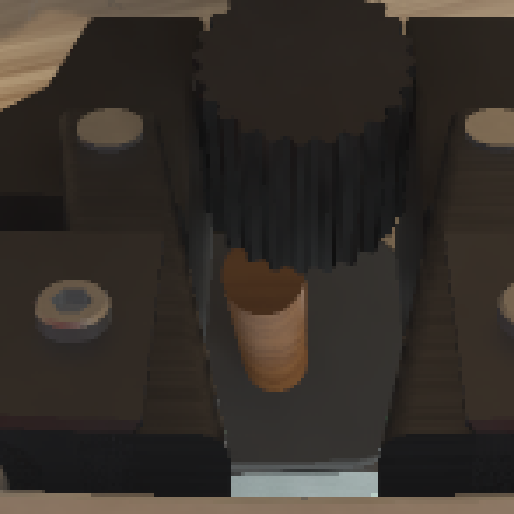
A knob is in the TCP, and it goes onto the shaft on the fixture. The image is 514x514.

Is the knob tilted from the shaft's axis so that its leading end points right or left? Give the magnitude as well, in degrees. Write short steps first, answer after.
Leading end at (304, 191)
10 mm back along its center line: (304, 111)
If it were straight, that would be at (303, 153)
The difference has a component of 0.8 px right
At about 13.37 px/mm, that's 0.8 / 13.37 = 0.1 mm
Its rear end leans asin(0.1 / 10) = 1° that way, so its leading end points left
So: left, 1 deg
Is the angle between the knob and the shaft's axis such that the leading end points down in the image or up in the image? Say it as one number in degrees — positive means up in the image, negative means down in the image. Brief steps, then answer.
Leading end at (304, 191)
10 mm back along its center line: (304, 111)
If it were straight, that would be at (303, 153)
The difference has a component of 45.7 px up in the image
At about 12.65 px/mm, that's 45.7 / 12.65 = 3.6 mm
Its rear end leans asin(3.6 / 10) = 21° that way, so its leading end points down in the image
So: -21
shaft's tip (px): (263, 275)
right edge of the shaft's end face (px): (304, 275)
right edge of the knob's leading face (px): (397, 191)
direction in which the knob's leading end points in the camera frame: [0.00, 0.73, 0.68]
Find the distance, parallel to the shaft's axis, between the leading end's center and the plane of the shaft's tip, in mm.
Can't tell exactly when looking along the axis: about 20 to 37 mm. A look from the side would help.
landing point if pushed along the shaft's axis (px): (306, 276)
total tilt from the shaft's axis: 21 deg
